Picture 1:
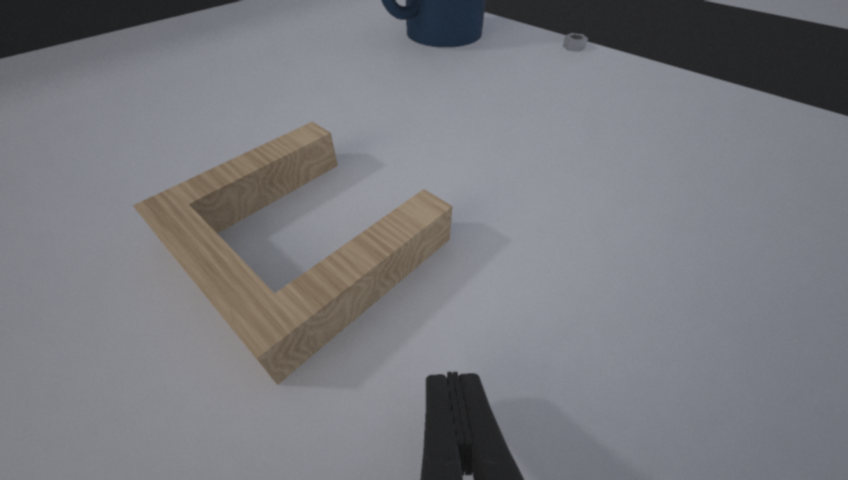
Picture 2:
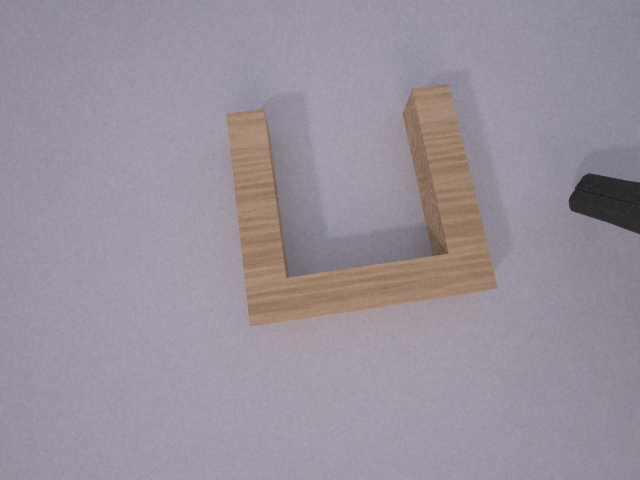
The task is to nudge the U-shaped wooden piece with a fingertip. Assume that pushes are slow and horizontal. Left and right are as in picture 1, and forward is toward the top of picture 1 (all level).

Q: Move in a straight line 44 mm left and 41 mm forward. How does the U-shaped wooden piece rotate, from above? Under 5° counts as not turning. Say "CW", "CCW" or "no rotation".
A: no rotation

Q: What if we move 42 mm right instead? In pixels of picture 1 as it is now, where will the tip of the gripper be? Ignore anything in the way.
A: [592, 384]

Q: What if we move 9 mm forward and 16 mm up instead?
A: [453, 332]

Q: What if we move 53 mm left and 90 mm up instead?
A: [39, 90]

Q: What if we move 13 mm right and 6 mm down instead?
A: [494, 391]

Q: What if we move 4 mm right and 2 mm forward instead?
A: [466, 378]
